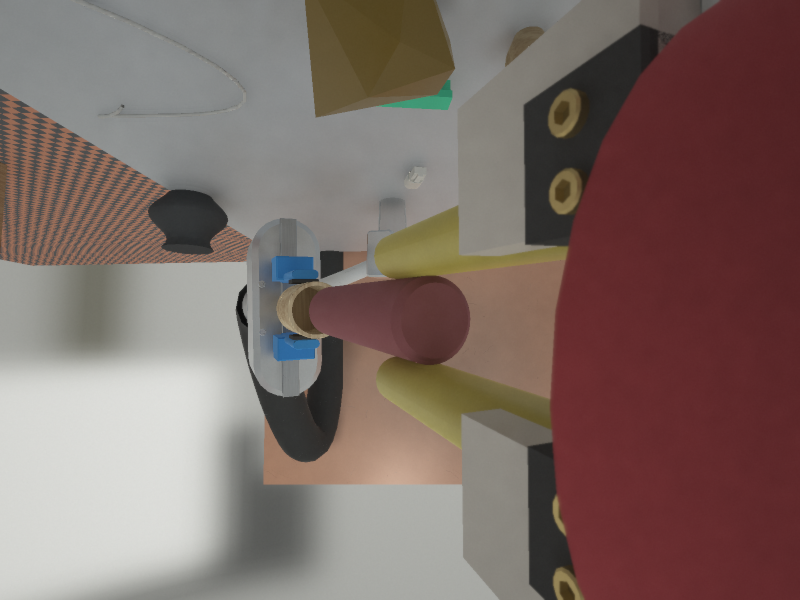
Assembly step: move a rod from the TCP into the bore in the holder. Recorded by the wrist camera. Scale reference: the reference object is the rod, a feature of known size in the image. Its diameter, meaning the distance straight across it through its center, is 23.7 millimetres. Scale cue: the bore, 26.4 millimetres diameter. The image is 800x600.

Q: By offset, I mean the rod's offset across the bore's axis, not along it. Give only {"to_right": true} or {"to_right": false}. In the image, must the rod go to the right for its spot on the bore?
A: {"to_right": false}
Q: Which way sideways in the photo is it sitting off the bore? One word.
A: right
